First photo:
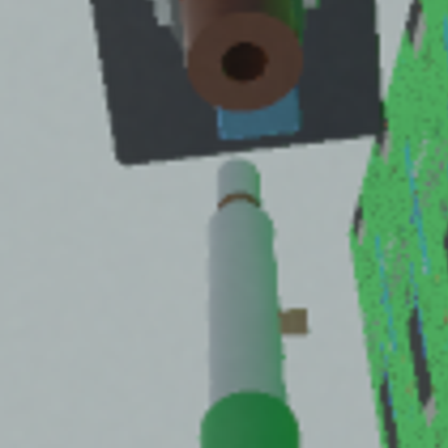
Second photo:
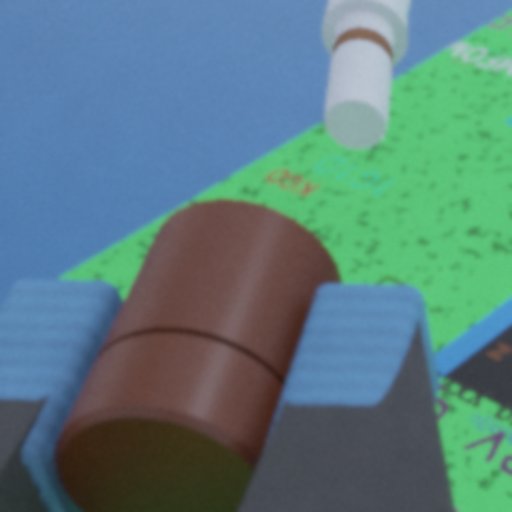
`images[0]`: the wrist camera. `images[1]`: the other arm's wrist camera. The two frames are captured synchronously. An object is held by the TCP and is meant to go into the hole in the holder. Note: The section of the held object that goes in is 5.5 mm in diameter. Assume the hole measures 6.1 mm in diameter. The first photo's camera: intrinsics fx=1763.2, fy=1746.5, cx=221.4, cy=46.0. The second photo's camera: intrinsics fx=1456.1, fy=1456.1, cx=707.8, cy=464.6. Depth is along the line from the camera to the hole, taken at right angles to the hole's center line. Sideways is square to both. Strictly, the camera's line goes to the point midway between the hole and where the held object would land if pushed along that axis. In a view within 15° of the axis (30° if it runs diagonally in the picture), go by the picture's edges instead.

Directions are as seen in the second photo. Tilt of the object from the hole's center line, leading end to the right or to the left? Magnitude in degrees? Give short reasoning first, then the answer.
Leading end at [355, 125]
20 mm back along its center line: [368, 5]
If it were straight, that would be at [395, 12]
The difference has a component of 27.5 px to the left
At about 10.67 px/mm, that's 27.5 / 10.67 = 2.6 mm
Its tail end leans asin(2.6 / 20) = 7° that way, so its leading end points to the right
Answer: 7° right

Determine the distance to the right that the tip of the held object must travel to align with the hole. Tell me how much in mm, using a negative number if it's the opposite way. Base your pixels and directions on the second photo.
-3.9

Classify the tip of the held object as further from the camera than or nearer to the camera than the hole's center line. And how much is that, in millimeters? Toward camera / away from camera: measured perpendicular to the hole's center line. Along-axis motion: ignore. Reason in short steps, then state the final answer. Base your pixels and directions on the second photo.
The second photo: leading end at [355, 125], hole at [248, 276]
The first photo: leading end at [237, 177], hole at [245, 63]
Let g be the gap along the axis, d the offset away from the second photo's camera, and s the offset to the right in the second photo
s ≈ 3.9 mm
In the second photo it looks 16.1 mm out along the axis: 0.68 g - 0.74 d + 0.02 s = 16.1
In the first photo it looks -3.1 mm across the axis (right is positive): 0.91 d + 0.42 s = -3.1
Solving: g = 17.9 mm, d = -5.2 mm
Answer: 5.2 mm nearer

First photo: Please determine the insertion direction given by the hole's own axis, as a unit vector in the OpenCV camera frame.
[-0.07, -0.50, 0.87]

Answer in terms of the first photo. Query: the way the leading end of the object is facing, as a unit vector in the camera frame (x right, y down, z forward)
[-0.01, -0.39, 0.92]

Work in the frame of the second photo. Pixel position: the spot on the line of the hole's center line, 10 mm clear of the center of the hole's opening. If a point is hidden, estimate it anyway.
[276, 203]

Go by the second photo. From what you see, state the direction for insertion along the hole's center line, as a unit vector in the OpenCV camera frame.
[-0.03, 0.72, -0.69]

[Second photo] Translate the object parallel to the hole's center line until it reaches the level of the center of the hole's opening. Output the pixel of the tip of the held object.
[311, 249]

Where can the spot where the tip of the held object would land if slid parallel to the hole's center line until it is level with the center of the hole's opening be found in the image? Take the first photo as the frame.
[227, 102]
